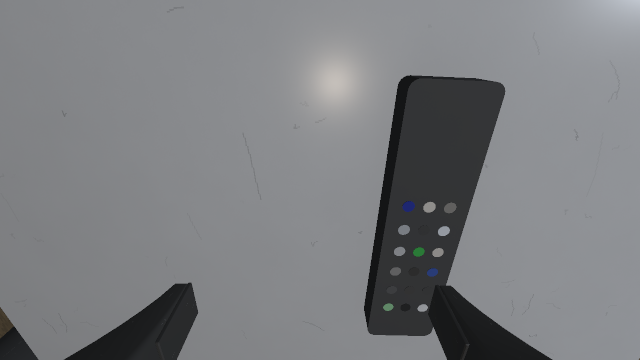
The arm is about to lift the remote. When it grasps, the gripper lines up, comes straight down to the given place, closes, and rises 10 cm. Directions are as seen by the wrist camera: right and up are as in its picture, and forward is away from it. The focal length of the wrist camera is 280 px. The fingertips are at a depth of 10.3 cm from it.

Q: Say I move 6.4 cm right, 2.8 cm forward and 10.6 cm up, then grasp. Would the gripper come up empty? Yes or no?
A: Yes
